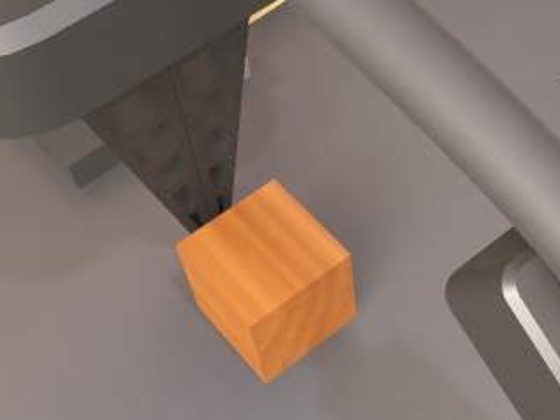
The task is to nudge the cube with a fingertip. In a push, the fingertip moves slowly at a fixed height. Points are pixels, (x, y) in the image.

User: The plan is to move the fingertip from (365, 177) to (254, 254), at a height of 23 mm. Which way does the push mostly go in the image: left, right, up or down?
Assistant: left

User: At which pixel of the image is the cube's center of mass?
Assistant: (270, 282)

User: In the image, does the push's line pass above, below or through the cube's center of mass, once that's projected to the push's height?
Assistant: Above it

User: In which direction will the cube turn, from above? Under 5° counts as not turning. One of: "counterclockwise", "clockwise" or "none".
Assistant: counterclockwise
